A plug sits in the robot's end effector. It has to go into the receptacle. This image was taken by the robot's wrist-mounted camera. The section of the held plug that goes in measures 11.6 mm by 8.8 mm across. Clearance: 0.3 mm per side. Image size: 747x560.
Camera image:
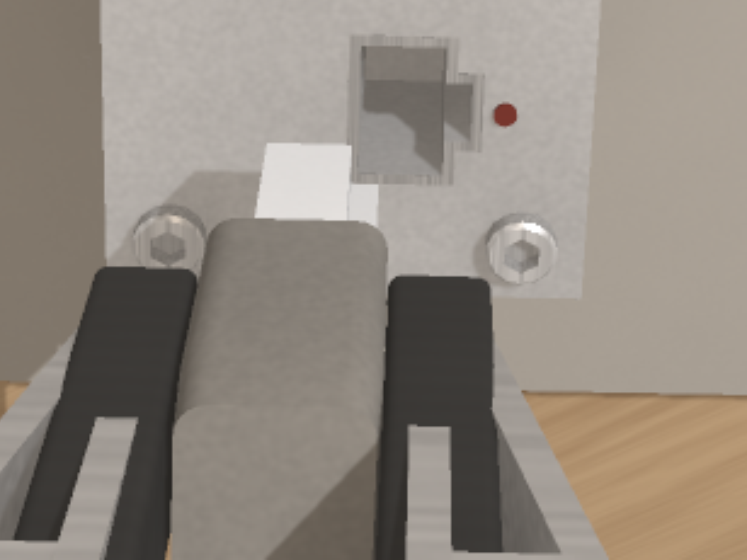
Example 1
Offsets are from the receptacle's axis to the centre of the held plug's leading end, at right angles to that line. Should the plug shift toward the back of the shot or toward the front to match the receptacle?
Toward the front
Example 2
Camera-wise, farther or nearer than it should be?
Farther
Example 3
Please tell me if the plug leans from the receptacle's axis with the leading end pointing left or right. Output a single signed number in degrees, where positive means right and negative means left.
0
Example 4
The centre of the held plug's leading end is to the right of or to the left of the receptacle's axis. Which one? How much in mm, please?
left, 7 mm
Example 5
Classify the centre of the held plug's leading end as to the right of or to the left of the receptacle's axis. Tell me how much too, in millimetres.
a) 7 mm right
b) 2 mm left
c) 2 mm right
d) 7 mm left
d
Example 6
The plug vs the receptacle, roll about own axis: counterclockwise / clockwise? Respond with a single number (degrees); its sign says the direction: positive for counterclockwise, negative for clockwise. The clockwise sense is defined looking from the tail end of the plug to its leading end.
-1
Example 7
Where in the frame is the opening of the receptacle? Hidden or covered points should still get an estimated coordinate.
(402, 111)
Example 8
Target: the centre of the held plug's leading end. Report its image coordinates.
(307, 209)
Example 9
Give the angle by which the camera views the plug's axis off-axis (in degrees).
30°
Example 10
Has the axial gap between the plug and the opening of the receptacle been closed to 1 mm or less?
no
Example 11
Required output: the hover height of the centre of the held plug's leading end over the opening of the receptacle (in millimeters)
10 mm
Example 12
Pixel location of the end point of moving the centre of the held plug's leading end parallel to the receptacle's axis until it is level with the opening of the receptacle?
(315, 141)
